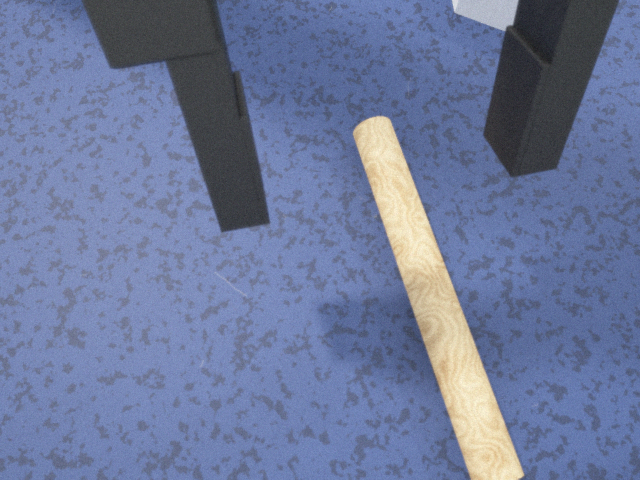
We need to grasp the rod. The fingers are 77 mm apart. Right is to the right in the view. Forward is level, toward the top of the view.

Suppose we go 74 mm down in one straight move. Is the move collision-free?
No
